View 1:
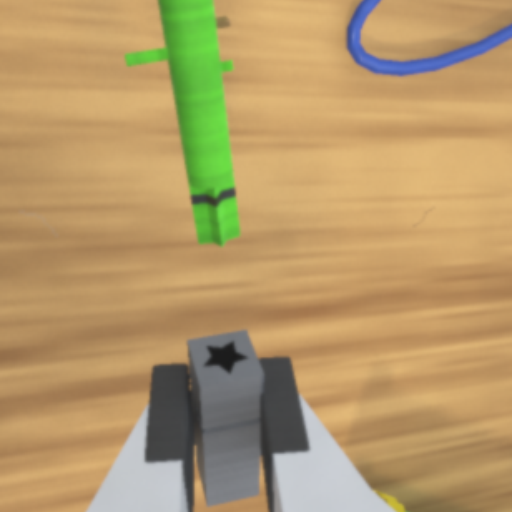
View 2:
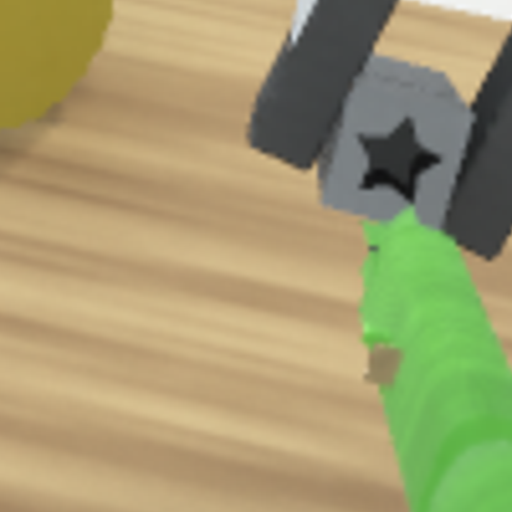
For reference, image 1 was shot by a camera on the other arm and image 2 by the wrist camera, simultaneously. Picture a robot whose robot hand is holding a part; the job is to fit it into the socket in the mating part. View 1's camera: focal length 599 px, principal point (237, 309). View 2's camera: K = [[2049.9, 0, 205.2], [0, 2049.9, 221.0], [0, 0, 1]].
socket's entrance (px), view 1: (224, 356)
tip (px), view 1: (218, 237)
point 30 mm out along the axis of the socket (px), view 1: (221, 207)
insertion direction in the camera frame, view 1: [0.00, 0.75, 0.66]
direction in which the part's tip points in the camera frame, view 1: [0.10, 0.80, 0.60]
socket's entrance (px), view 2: (396, 160)
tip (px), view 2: (395, 244)
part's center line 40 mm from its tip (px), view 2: (463, 441)
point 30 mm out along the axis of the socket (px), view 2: (416, 219)
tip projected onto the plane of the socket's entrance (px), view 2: (383, 197)
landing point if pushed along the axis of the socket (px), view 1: (220, 342)
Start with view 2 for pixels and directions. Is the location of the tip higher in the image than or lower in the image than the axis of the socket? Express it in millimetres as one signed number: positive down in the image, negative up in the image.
3.3
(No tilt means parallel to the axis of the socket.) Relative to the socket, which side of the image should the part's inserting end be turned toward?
Right
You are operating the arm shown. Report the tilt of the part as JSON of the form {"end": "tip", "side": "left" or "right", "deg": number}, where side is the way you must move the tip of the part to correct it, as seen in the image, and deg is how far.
{"end": "tip", "side": "right", "deg": 3}
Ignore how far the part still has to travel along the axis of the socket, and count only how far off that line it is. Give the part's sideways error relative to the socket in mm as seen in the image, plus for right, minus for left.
-1.1 mm
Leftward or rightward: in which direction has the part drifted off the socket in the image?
Leftward
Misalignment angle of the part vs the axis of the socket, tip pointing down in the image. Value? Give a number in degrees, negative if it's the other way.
-7
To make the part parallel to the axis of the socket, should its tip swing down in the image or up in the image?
down
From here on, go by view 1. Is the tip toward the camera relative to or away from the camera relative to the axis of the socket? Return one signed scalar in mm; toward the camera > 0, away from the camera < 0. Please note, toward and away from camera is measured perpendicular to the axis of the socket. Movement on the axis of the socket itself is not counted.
-3.5
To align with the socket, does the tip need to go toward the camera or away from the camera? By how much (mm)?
toward, 3.5 mm
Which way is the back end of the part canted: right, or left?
It's canted left.
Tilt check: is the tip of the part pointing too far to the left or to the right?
right
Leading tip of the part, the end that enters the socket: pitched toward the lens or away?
Toward the lens
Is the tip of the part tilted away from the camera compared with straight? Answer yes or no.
no
